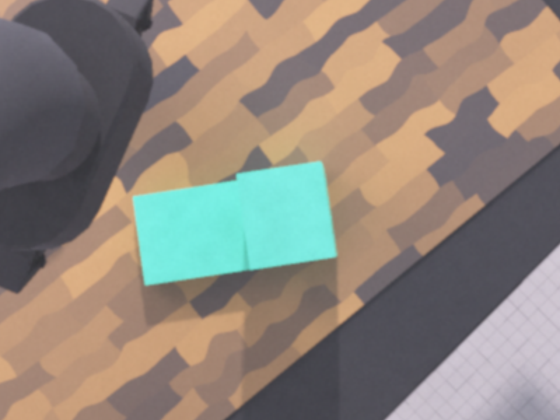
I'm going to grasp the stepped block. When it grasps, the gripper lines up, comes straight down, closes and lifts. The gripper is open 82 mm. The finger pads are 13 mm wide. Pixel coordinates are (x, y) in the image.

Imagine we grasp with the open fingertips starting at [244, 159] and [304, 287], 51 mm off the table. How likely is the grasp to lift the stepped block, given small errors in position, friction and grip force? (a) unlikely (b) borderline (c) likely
c
